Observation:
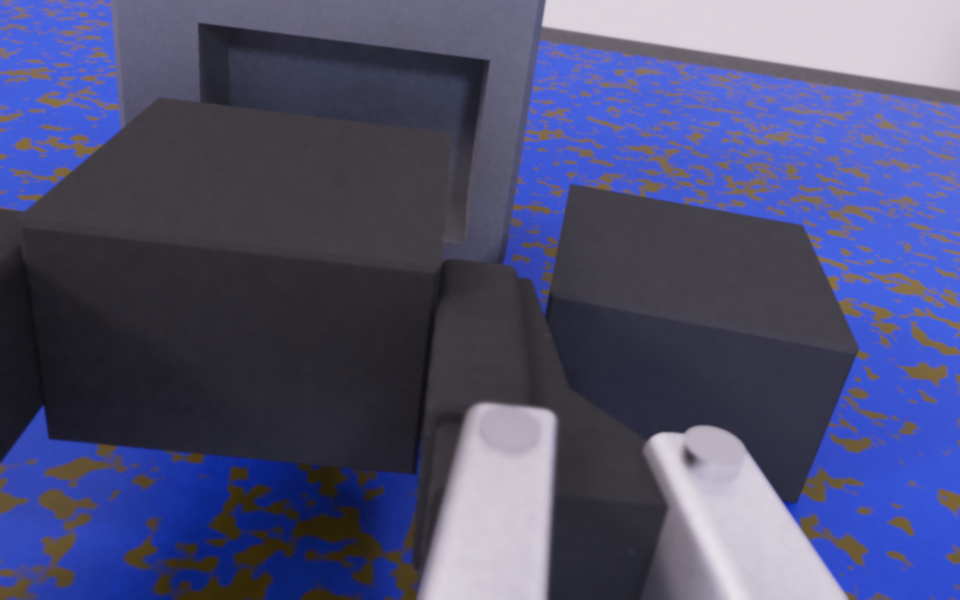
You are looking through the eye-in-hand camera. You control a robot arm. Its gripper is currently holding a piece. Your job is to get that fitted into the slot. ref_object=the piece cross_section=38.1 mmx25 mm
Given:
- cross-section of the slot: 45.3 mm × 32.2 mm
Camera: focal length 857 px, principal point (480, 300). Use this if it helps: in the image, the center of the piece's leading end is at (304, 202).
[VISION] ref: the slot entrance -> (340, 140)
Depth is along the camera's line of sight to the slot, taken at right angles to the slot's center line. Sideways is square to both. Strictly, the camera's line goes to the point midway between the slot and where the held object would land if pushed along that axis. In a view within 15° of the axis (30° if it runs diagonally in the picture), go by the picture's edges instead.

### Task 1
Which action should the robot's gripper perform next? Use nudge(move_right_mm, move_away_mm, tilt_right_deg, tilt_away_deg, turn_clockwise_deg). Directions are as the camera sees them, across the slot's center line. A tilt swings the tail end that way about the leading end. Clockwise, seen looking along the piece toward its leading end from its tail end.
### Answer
nudge(1.2, -0.9, 0, 0, 0)
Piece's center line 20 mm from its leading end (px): (275, 266)
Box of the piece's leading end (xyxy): [165, 101, 446, 291]
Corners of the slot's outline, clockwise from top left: (197, 22), (490, 60), (465, 244), (203, 214)
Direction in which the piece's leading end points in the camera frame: [0.00, -0.48, 0.88]
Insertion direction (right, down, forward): [-0.01, -0.48, 0.88]
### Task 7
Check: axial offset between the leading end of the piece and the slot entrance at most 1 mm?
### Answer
No
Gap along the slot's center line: 25.7 mm
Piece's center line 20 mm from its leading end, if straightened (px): (276, 266)
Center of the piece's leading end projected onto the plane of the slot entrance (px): (331, 142)
